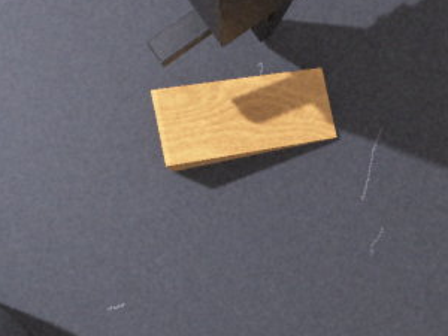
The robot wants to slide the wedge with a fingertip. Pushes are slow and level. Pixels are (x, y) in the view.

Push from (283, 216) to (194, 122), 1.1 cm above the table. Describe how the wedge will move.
It slides, and turns clockwise by about 30° (seen from above).
